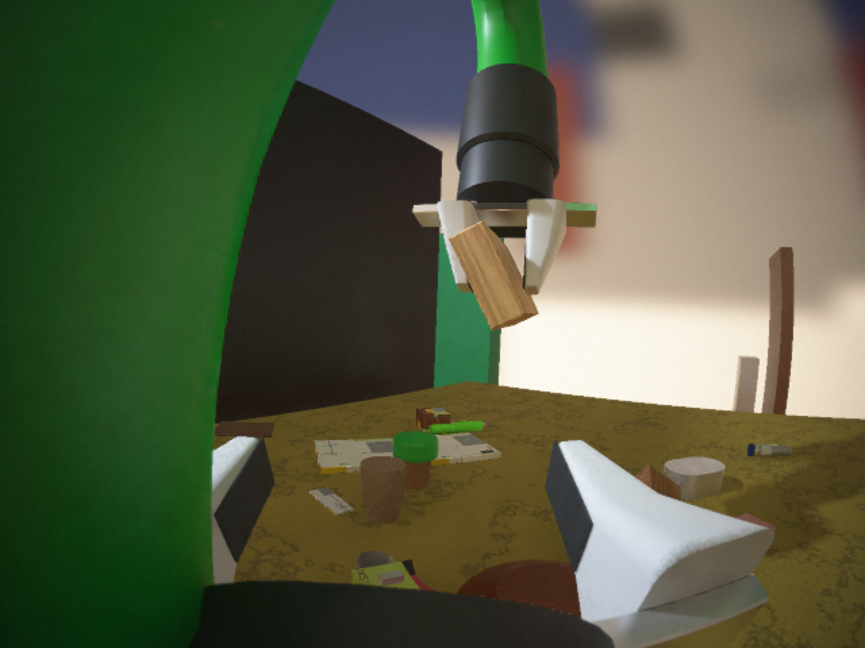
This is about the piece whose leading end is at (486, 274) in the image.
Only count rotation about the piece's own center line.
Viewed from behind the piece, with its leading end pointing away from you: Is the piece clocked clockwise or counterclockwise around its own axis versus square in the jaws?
Clockwise
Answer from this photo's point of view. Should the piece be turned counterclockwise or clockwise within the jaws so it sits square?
Clockwise
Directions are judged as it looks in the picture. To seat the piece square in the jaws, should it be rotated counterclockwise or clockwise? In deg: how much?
28 degrees clockwise
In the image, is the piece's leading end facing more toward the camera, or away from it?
Toward
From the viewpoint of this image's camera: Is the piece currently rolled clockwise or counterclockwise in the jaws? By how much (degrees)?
28 degrees counterclockwise
